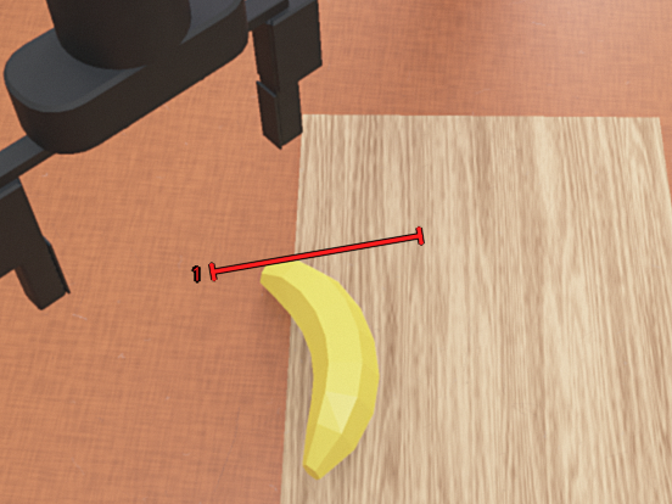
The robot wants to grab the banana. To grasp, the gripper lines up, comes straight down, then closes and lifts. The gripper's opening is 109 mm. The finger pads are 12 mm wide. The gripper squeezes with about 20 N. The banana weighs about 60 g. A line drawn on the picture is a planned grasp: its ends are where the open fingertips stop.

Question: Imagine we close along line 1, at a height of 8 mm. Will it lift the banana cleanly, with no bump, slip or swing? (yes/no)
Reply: no
